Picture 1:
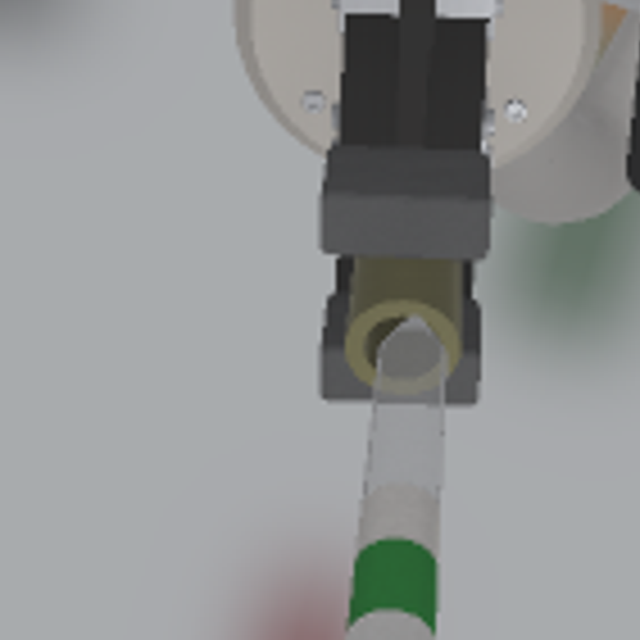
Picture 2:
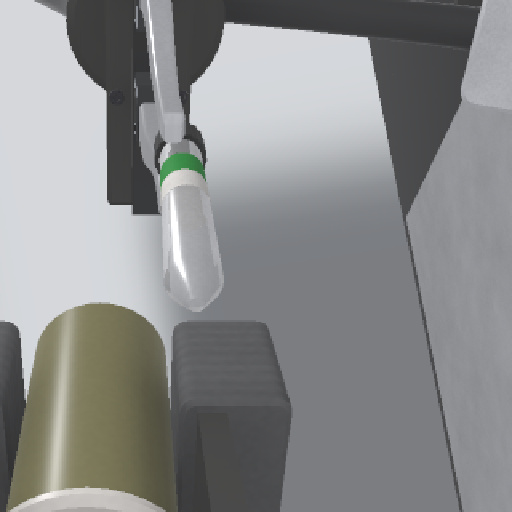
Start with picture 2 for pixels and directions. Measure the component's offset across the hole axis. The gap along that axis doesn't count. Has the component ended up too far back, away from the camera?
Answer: No

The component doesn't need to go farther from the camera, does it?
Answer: Yes, it does.

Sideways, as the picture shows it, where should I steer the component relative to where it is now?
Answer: Further left

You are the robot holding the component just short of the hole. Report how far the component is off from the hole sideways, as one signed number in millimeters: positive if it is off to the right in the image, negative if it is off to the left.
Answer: +12.8 mm

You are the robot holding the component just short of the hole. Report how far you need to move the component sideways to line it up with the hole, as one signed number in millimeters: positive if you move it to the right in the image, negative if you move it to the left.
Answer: -12.8 mm
